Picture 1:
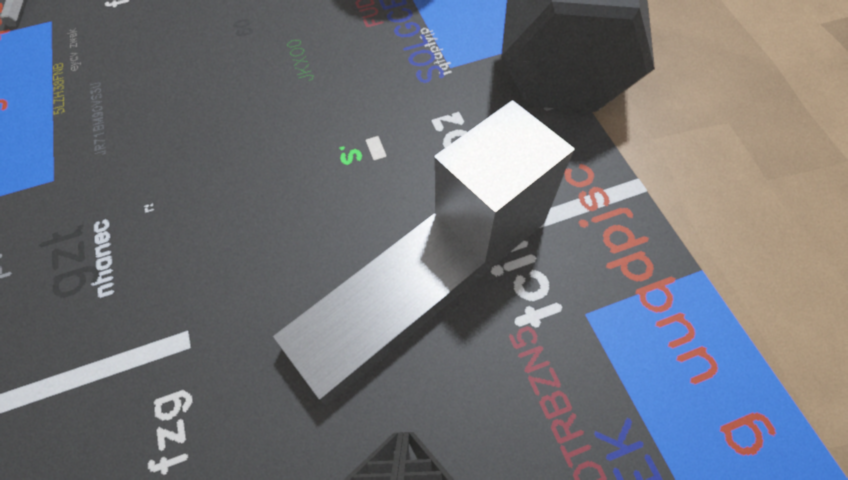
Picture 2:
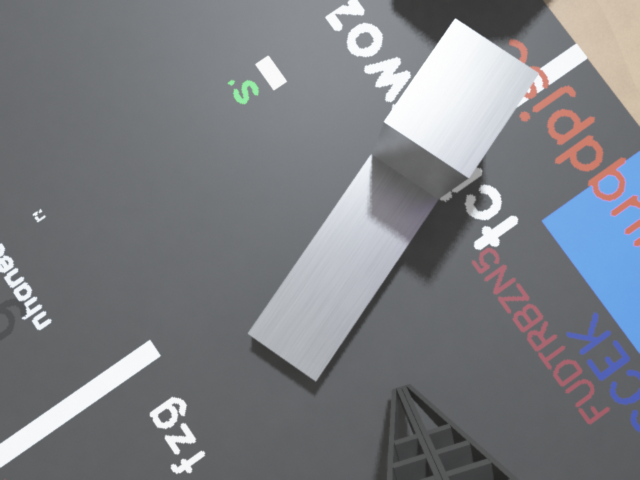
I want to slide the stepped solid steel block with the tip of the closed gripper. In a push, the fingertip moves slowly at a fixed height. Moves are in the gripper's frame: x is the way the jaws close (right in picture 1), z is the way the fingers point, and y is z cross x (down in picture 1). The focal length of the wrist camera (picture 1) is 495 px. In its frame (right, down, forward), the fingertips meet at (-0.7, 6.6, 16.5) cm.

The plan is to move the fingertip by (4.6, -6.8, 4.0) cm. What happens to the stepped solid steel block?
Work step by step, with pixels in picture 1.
The push goes from (403, 438) to (514, 227).
In picture 1, it goes mostly up.
The center of mass is at (457, 231). Projected to the push's height, it's at (456, 244).
The push's line passes right of the center of mass.
Pushing up, right of the center of mass, turns it counterclockwise.
Answer: It slides, and turns counterclockwise by about 5° (seen from above).
